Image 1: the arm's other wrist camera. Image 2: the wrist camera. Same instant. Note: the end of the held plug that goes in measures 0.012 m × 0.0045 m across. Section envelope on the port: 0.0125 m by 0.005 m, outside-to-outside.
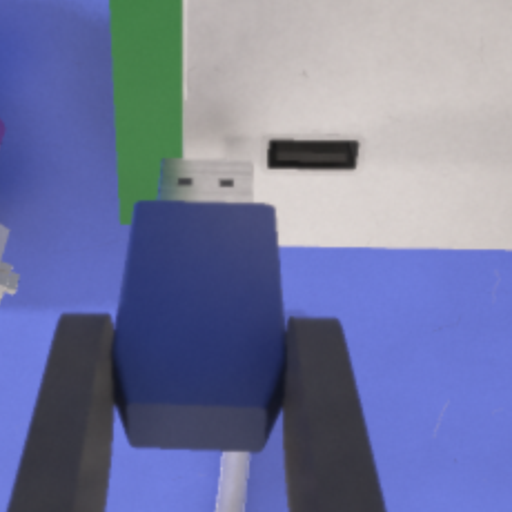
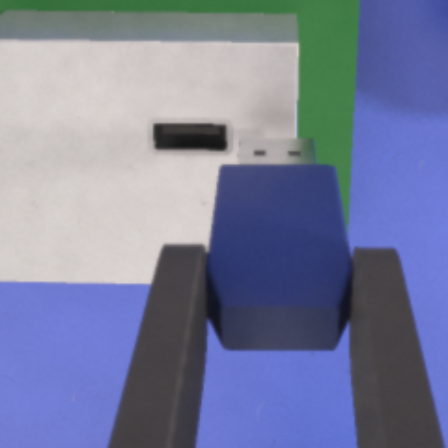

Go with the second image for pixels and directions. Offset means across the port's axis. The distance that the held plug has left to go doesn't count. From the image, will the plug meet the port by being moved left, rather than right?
Yes

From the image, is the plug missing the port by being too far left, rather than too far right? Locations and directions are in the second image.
No

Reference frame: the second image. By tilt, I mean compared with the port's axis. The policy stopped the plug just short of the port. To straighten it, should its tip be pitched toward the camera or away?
Its tip should be pitched away from the camera.
